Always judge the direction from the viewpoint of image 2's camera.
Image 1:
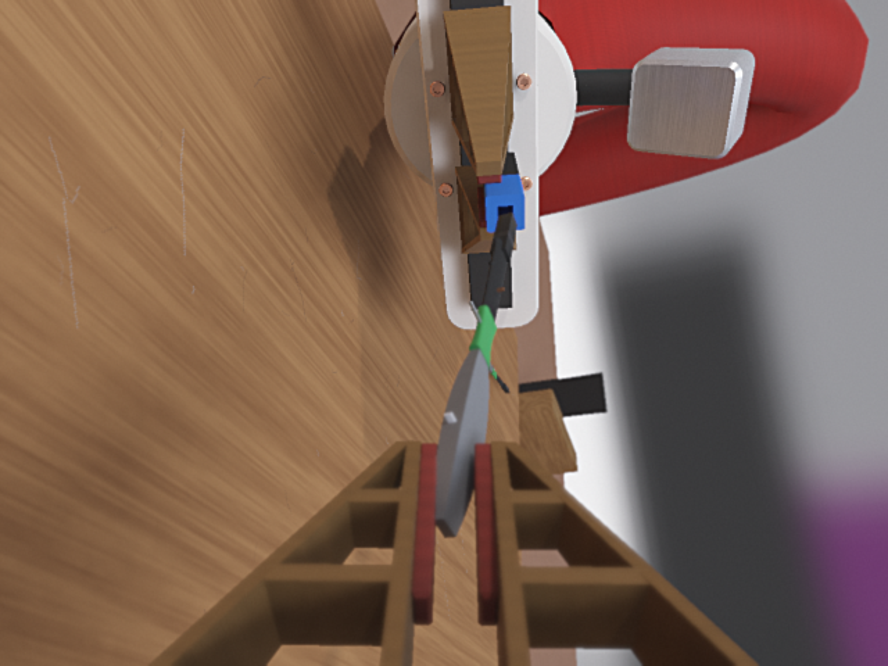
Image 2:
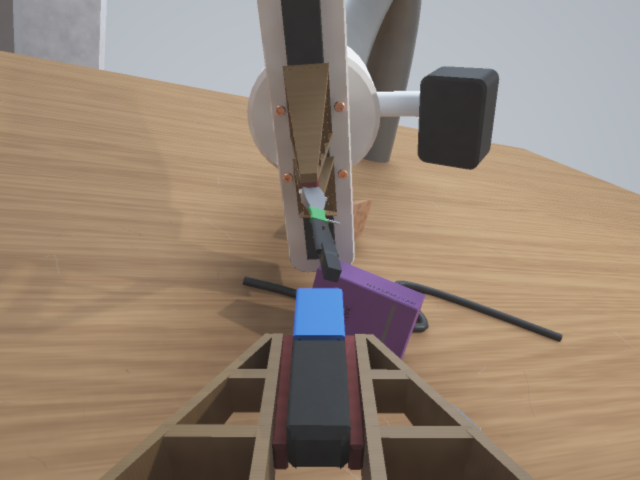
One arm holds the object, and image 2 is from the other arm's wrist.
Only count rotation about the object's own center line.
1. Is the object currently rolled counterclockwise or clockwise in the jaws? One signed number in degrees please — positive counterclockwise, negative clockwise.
-23
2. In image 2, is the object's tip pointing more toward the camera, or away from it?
toward
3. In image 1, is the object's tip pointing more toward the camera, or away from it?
away
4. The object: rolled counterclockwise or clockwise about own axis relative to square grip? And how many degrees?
23 deg clockwise
